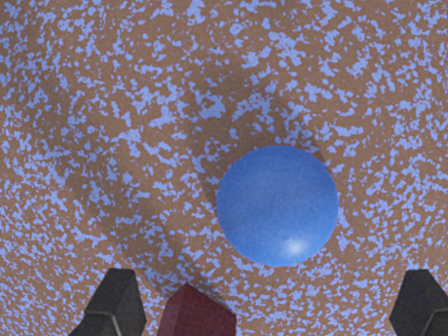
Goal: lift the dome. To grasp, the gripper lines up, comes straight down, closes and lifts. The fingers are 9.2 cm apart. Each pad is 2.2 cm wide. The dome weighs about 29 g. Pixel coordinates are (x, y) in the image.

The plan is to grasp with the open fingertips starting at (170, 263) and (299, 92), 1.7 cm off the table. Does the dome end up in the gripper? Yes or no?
No
